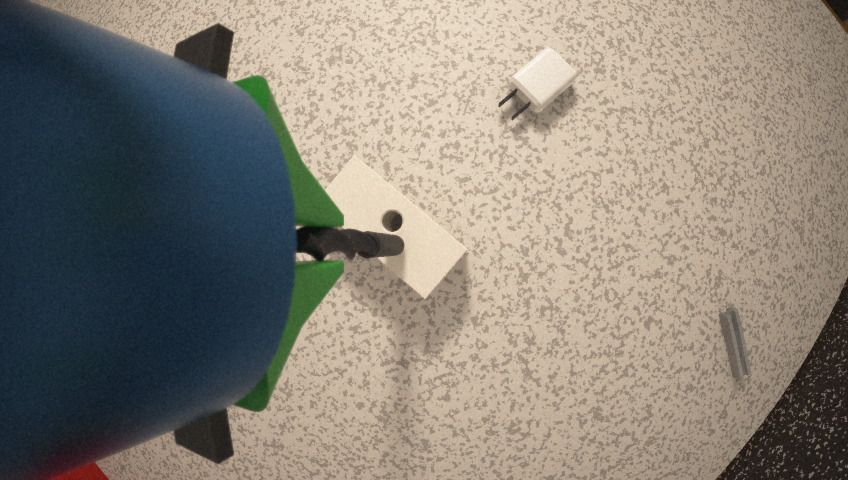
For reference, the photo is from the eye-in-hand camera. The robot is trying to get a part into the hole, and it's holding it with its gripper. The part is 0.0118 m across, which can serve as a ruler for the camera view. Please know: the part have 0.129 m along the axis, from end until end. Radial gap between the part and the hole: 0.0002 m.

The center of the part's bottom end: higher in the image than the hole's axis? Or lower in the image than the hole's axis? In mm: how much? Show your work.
Leading end at (394, 245), hole at (392, 221)
Gap along the axis ≈ 2.4 mm
Pushed straight in, it lands at (395, 245)
Its miss has a component of 24.0 px toward the bottom of the picture
Scale that way ≈ 1.73 px/mm
Offset = 24.0 / 1.73 = 13.9 mm
Answer: 13.9 mm lower

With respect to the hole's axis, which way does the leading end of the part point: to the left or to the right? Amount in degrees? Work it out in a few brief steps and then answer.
Leading end at (394, 245)
50 mm back along its center line: (371, 244)
If it were straight, that would be at (377, 245)
The difference has a component of 5.9 px to the left
At about 2.17 px/mm, that's 5.9 / 2.17 = 2.7 mm
Its back end leans asin(2.7 / 50) = 3° that way, so its leading end points to the right
Answer: 3° right

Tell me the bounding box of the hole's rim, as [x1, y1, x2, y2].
[381, 210, 402, 231]

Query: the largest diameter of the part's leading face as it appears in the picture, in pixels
16

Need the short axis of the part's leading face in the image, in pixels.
16

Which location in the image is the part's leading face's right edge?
(402, 245)

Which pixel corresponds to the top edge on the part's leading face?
(394, 237)

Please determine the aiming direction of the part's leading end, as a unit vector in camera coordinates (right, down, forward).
[0.14, 0.01, 0.99]

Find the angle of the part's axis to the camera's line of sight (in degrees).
12
